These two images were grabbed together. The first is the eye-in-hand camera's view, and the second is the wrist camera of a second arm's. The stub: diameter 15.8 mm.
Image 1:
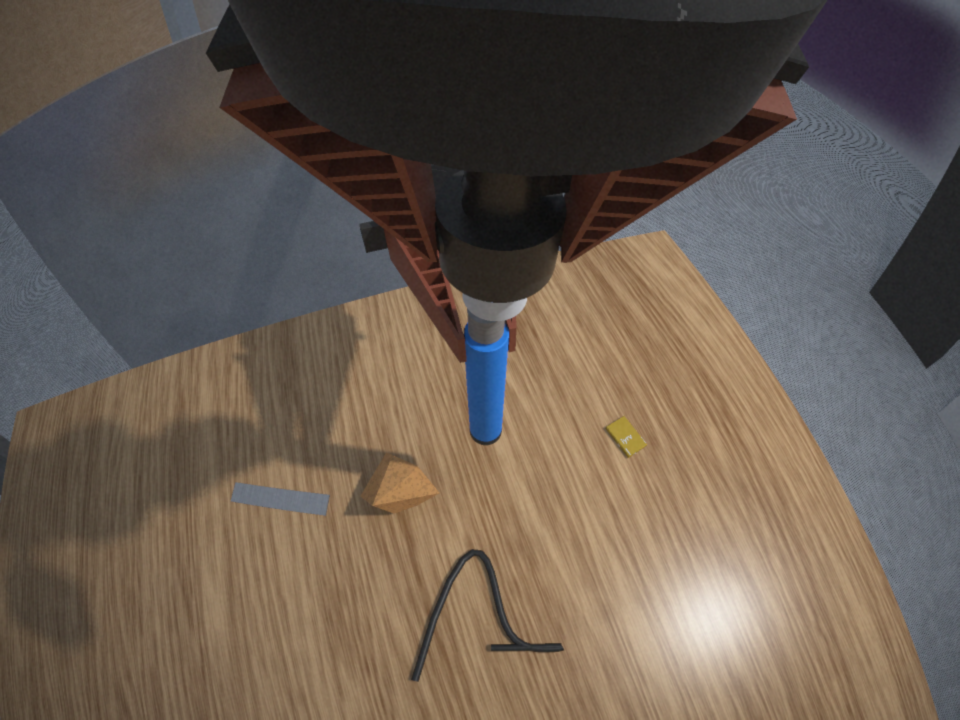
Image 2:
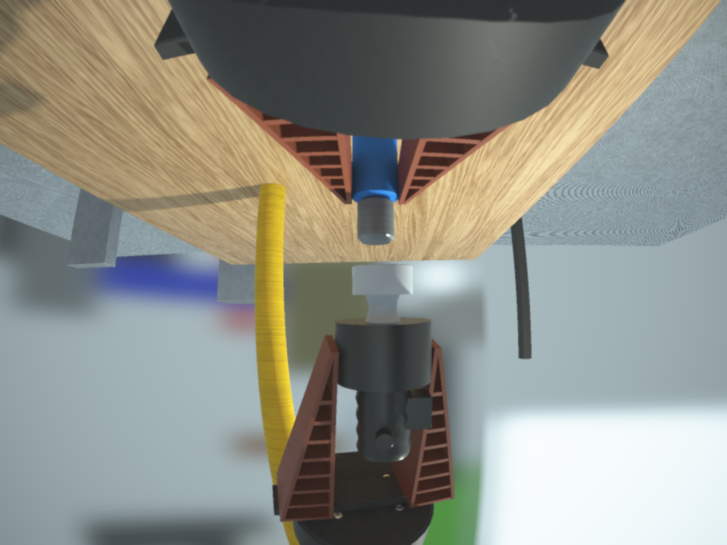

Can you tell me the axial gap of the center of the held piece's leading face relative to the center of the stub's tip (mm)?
10 mm
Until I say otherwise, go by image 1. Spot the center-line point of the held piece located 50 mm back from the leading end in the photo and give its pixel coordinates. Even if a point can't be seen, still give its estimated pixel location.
(501, 198)
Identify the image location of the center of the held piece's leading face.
(494, 294)
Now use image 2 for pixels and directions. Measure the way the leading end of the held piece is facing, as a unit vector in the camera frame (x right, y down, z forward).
[-0.01, -1.00, 0.05]
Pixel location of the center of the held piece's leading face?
(382, 266)
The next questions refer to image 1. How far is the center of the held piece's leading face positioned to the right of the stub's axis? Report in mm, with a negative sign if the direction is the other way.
3
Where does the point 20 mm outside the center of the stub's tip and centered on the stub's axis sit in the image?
(486, 272)
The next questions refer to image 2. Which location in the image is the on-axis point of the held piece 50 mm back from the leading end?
(383, 382)
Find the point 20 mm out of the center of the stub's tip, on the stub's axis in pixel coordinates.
(376, 290)
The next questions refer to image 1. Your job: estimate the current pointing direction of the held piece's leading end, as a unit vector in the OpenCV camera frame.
[-0.02, 0.48, 0.88]
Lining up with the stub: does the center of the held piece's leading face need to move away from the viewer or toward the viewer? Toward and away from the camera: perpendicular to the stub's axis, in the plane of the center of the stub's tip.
away
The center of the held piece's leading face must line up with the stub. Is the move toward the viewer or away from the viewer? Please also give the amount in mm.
away, 2 mm
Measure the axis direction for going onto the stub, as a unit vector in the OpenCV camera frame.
[0.01, 0.53, 0.85]
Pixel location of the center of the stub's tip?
(486, 305)
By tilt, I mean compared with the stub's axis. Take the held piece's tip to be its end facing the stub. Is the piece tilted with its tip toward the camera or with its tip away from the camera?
It's tilted 3° with its tip away from the camera.
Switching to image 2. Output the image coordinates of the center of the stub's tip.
(375, 242)
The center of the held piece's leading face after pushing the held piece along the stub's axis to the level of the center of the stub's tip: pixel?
(381, 243)
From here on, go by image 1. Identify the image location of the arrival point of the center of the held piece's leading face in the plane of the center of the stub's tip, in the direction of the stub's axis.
(494, 309)
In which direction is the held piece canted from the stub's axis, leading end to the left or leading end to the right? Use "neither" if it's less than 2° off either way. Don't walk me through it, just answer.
neither
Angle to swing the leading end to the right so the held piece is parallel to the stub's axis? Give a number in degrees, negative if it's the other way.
2
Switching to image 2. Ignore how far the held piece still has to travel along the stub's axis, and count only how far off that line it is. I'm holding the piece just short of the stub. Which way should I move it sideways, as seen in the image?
Left.
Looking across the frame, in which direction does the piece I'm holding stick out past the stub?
To the right.
